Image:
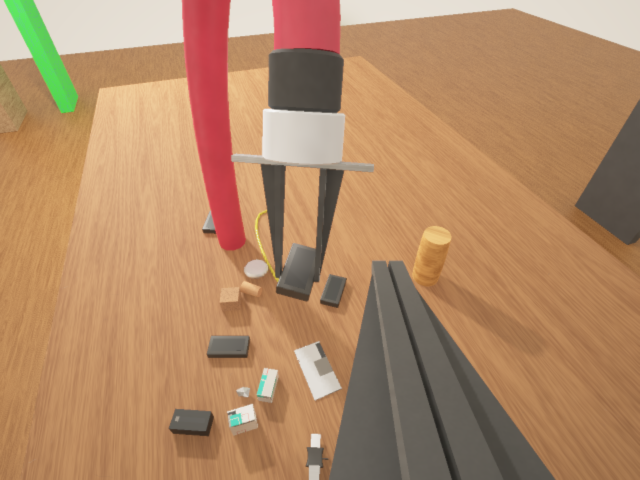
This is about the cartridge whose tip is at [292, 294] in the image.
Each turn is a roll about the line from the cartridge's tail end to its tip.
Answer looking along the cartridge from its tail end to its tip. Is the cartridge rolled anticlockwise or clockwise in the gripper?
Anticlockwise
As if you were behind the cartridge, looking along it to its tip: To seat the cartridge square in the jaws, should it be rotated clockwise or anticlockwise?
Clockwise
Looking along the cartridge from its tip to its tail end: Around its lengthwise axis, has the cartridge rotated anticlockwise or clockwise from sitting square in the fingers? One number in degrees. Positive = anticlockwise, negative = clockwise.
-9
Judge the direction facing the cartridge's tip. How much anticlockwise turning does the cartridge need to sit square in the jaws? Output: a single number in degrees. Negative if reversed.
+9
